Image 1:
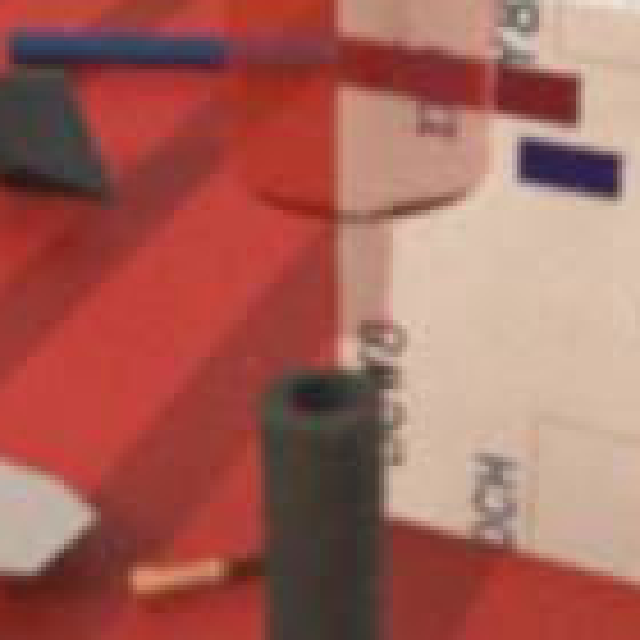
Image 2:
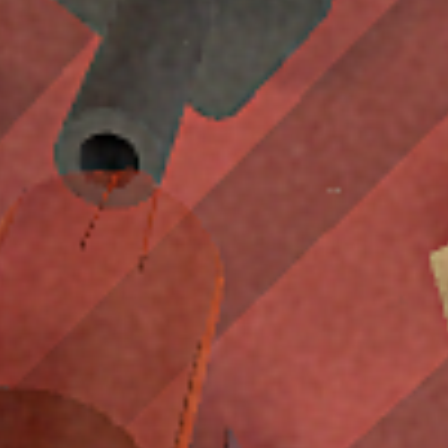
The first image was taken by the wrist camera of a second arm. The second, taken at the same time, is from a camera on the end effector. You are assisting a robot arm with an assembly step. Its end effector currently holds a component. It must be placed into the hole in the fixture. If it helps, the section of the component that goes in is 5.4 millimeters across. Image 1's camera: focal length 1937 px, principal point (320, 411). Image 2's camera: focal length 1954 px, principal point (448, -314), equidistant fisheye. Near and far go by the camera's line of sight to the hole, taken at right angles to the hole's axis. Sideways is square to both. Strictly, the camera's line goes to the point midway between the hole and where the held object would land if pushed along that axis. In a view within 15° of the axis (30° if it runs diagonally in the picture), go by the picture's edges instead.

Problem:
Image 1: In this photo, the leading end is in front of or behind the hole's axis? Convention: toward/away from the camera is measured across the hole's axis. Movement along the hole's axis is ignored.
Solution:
Behind
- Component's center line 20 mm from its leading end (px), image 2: (93, 310)
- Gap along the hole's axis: 5.6 mm
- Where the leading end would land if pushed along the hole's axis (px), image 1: (359, 387)
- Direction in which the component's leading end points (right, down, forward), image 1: [0.01, 0.84, 0.55]
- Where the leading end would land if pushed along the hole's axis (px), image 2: (143, 162)
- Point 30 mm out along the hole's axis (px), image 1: (317, 37)
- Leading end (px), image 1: (359, 326)
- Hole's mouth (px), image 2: (108, 161)
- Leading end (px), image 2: (133, 190)
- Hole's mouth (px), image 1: (322, 395)
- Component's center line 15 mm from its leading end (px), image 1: (360, 153)
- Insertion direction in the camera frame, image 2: [0.01, -0.22, 0.98]
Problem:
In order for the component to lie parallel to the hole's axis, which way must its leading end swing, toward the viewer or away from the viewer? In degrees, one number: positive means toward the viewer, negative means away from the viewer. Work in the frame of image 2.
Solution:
-1
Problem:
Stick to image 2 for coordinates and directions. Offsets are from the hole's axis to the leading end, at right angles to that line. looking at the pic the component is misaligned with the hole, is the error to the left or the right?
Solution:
to the right
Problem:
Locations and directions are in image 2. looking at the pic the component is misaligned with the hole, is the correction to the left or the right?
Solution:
to the left
